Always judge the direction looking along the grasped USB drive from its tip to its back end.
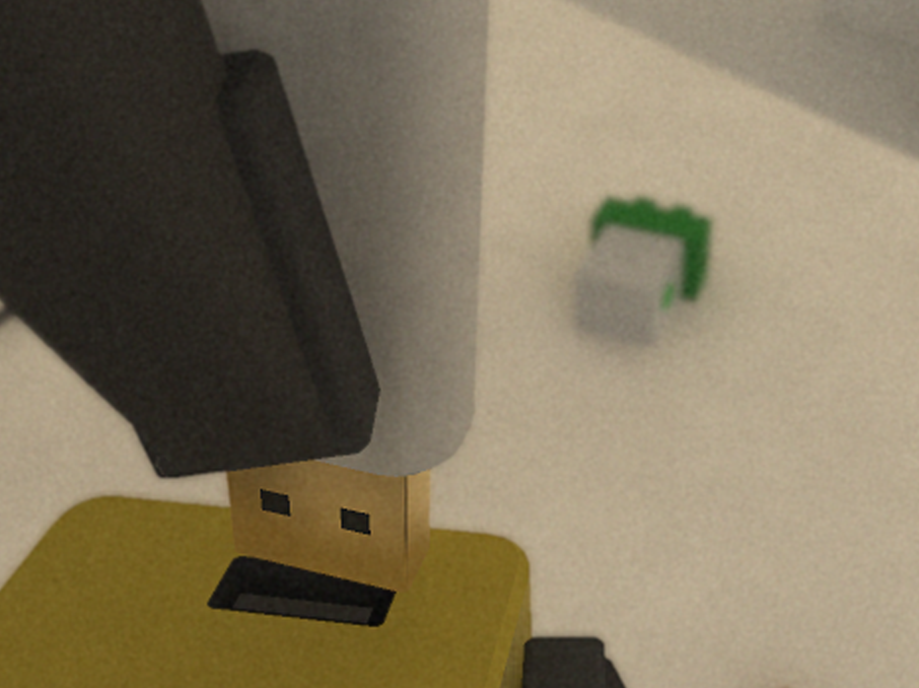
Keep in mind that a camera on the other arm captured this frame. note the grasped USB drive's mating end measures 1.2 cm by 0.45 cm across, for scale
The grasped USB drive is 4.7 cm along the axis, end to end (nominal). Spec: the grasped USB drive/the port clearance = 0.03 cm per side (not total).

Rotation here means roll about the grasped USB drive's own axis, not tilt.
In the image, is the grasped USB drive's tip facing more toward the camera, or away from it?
away
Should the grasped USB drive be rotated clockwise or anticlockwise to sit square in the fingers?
clockwise
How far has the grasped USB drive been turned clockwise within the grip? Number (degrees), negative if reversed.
-15
